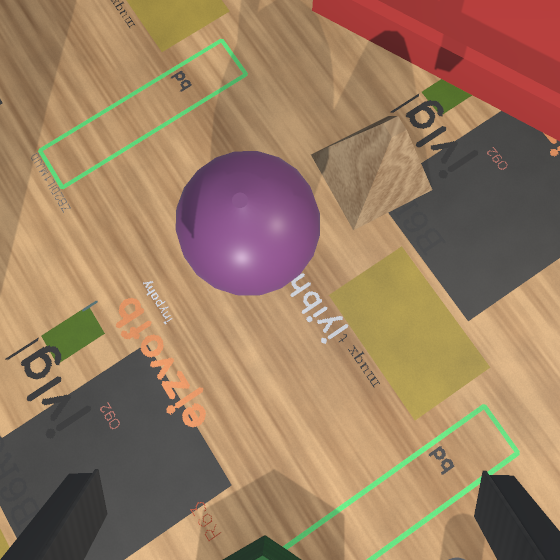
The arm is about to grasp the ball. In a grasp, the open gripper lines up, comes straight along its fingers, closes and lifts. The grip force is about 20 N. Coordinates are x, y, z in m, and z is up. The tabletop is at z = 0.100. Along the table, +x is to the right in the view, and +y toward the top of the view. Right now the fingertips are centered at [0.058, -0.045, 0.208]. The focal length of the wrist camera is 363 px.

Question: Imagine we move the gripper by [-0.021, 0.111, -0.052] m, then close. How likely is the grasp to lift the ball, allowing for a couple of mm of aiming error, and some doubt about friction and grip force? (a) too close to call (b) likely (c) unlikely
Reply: a

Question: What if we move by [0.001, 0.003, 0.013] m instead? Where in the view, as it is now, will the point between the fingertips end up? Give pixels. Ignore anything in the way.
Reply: [294, 501]

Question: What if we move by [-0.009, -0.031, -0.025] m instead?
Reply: [262, 557]

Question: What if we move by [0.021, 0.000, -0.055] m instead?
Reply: [336, 435]

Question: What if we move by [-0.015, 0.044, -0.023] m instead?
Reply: [245, 334]
